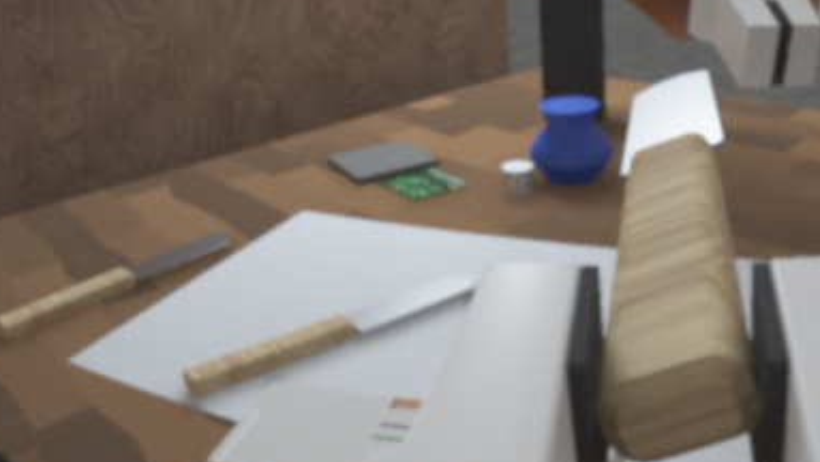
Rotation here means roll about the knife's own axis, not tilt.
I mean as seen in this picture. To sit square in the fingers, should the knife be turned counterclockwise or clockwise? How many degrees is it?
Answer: clockwise, 19°
